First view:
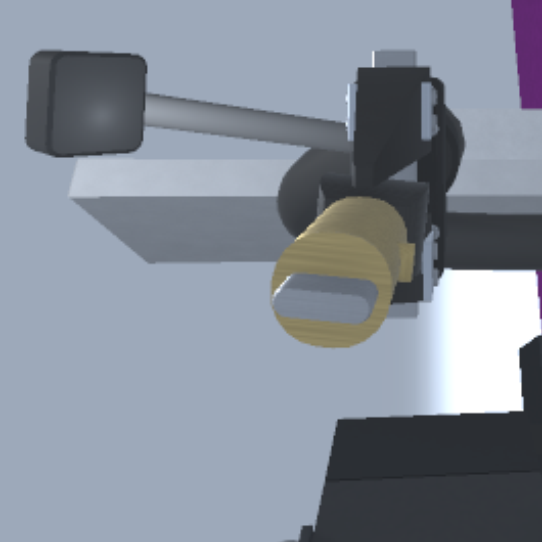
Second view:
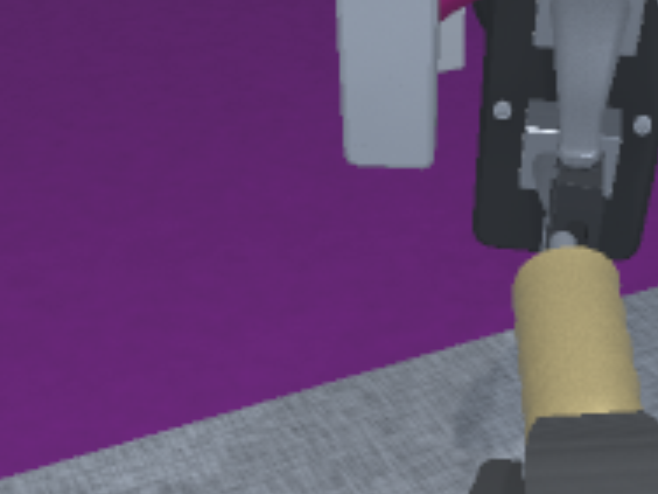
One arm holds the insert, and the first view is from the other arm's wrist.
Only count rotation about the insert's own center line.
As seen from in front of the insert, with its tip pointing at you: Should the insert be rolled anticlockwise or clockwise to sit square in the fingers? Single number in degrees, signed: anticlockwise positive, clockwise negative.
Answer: 7
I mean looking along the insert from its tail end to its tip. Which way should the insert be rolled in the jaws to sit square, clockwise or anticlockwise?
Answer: Clockwise
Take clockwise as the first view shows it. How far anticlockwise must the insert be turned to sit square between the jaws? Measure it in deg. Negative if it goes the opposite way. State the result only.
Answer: 7
